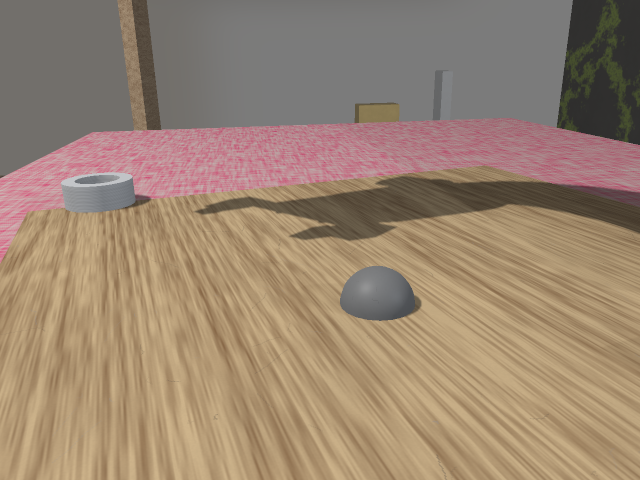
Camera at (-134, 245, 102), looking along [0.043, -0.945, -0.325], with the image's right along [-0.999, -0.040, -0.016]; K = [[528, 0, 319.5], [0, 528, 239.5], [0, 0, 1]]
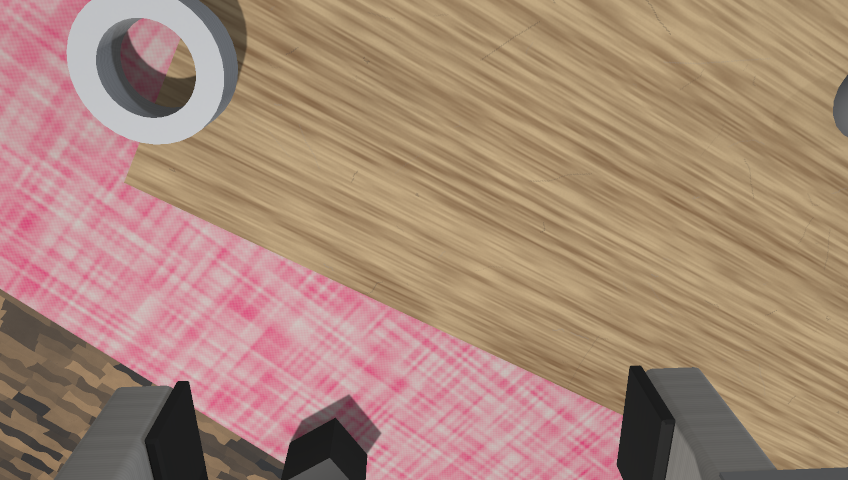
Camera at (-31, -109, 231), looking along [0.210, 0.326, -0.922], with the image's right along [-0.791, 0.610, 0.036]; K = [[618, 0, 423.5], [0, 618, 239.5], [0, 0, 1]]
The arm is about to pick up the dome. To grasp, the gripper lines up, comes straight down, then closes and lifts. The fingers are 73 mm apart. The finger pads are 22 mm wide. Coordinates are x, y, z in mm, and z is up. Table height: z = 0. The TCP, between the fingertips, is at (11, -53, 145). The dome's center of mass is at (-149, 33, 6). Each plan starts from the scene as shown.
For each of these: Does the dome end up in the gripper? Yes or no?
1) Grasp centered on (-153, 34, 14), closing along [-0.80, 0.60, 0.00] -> No
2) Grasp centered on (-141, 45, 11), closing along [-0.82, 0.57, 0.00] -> No
